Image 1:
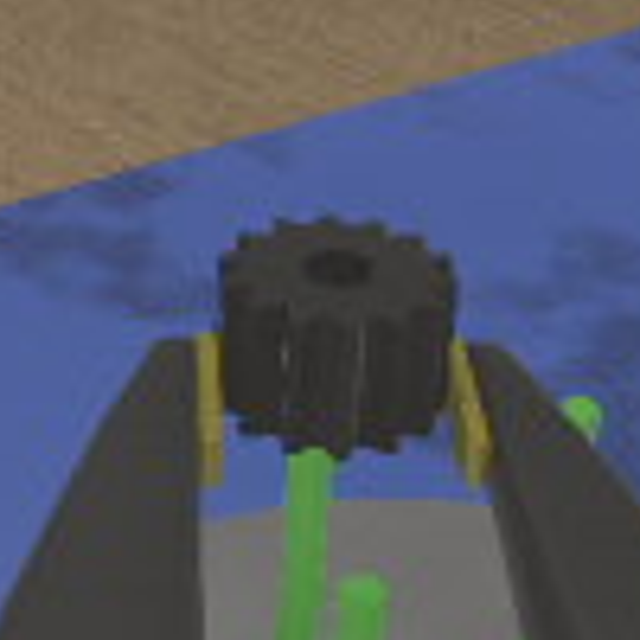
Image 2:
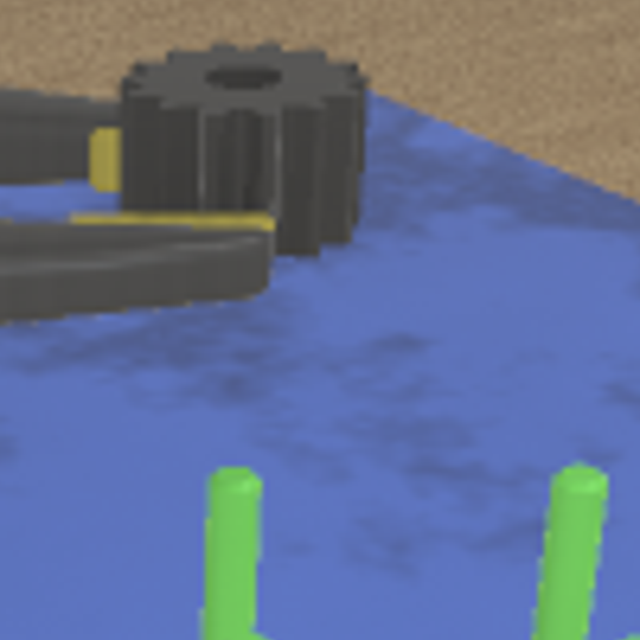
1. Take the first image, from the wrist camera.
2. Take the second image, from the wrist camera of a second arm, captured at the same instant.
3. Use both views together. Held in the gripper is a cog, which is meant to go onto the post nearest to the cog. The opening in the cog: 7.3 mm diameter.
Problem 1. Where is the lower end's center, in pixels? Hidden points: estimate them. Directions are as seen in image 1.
(328, 396)
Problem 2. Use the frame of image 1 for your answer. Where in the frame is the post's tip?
(361, 584)
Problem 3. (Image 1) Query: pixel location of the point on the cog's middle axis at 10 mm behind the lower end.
(336, 305)
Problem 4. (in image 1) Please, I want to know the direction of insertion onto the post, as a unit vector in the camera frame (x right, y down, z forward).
[-0.01, 0.90, 0.43]
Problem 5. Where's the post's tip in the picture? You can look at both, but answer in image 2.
(234, 474)
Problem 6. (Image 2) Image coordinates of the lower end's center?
(238, 224)
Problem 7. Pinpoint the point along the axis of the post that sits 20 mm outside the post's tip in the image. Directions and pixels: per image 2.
(242, 281)
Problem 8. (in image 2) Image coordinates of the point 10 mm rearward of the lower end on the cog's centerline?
(242, 120)
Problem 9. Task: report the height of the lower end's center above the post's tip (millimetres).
23.7 mm
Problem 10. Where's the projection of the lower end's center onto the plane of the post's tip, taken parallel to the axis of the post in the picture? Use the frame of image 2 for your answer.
(228, 450)
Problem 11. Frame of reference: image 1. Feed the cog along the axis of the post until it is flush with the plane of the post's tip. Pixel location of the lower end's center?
(312, 589)
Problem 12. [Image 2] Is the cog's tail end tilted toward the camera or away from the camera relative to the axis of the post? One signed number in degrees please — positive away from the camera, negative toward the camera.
0
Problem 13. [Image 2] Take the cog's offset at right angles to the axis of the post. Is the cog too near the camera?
No
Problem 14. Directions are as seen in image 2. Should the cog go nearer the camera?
Yes
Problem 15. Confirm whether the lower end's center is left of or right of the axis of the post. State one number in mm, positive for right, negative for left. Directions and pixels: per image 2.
-0.7
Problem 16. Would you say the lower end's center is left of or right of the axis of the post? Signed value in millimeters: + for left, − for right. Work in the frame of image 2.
0.7
